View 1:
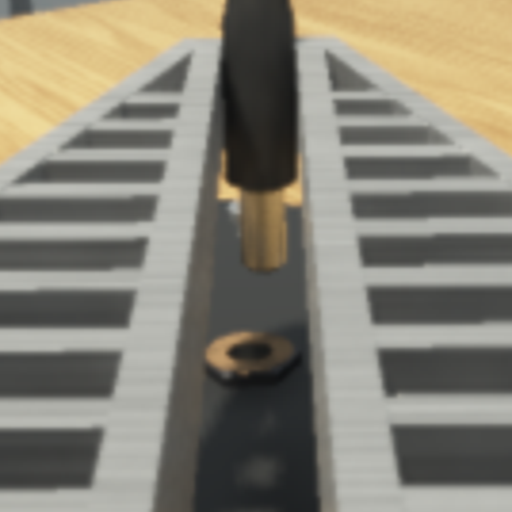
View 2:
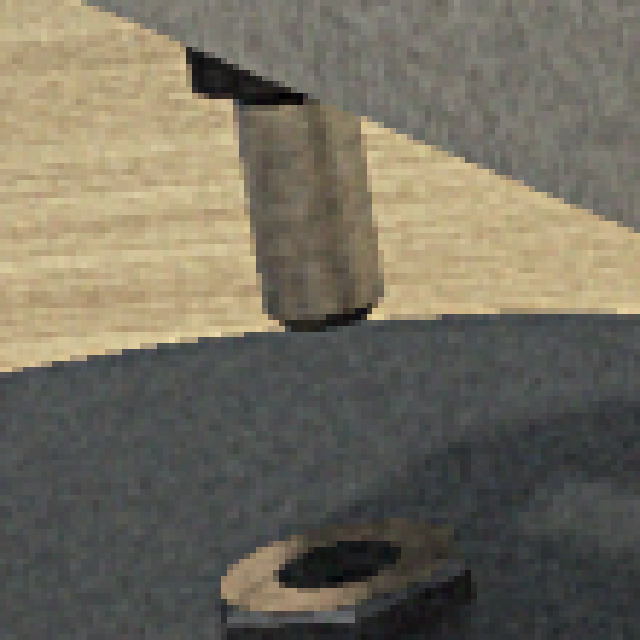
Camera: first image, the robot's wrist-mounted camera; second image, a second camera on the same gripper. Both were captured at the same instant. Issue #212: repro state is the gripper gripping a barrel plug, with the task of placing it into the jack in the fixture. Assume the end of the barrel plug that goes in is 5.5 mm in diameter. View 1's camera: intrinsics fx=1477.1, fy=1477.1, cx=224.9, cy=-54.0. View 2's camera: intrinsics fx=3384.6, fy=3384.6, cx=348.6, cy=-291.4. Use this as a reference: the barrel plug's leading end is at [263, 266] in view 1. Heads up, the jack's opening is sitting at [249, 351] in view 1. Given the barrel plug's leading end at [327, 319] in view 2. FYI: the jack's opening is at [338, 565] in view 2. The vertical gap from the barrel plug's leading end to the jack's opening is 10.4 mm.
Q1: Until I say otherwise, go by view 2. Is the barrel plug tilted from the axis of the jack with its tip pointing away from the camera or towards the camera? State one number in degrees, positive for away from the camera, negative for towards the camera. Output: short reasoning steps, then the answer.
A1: Tip at [327, 319]
10 mm back along its center line: [293, 97]
If it were straight, that would be at [283, 99]
The difference has a component of 0.9 px away from the camera
At about 4.46 px/mm, that's 0.9 / 4.46 = 0.2 mm
Its upper end leans asin(0.2 / 10) = 1° that way, so its tip points towards the camera
So: -1
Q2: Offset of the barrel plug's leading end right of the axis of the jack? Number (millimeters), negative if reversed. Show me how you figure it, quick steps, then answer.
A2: Tip at [327, 319], jack at [338, 565]
Gap along the axis ≈ 10.4 mm
Pushed straight in, it lands at [372, 543]
Its miss has a component of 37.1 px right
Scale that way ≈ 22.68 px/mm
Offset = 37.1 / 22.68 = 1.6 mm
So: +1.6
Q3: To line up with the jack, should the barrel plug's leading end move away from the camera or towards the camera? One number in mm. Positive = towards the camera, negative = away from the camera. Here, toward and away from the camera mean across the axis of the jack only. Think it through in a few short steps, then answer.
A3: View 2: tip at [327, 319], jack at [338, 565]
View 1: tip at [263, 266], jack at [249, 351]
Let g be the gap along the axis, d the offset away from view 2's camera, and s the offset to the right in view 2
s ≈ 1.6 mm
In view 2 it looks 10.4 mm out along the axis: 0.95 g + 0.32 d = 10.4
In view 1 it looks 2.4 mm across the axis (right is positive): 0.57 d + 0.82 s = 2.4
Solving: g = 10.3 mm, d = 1.9 mm
So: +1.9
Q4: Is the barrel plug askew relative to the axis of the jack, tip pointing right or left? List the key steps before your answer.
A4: Tip at [327, 319]
10 mm back along its center line: [293, 97]
If it were straight, that would be at [283, 99]
The difference has a component of 10.2 px right
At about 22.78 px/mm, that's 10.2 / 22.78 = 0.4 mm
Its upper end leans asin(0.4 / 10) = 2° that way, so its tip points left
So: Left
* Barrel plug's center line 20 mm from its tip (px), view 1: [260, 105]
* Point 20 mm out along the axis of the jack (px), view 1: [237, 193]
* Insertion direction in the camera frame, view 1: [0.07, 0.98, 0.17]
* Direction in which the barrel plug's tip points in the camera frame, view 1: [0.02, 0.98, 0.18]
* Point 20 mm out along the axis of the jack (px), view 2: [250, 124]
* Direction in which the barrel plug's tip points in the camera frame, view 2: [0.15, 0.99, 0.07]
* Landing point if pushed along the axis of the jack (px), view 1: [269, 347]
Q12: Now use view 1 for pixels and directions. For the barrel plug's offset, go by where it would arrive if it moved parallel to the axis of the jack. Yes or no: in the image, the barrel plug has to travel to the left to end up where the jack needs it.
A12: Yes
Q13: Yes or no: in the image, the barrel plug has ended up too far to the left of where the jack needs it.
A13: No
